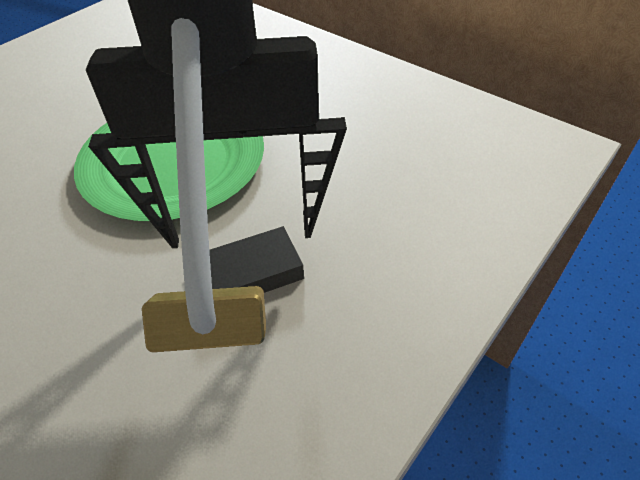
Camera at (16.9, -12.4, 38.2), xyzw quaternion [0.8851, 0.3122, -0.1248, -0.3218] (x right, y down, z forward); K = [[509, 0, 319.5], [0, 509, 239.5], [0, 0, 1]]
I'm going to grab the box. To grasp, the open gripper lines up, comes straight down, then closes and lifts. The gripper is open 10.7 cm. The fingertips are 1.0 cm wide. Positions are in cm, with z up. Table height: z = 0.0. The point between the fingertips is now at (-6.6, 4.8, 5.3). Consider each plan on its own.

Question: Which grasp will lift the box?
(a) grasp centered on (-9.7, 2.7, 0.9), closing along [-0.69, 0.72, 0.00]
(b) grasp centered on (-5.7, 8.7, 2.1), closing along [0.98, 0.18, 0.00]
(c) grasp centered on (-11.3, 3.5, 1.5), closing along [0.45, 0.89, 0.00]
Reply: (a)
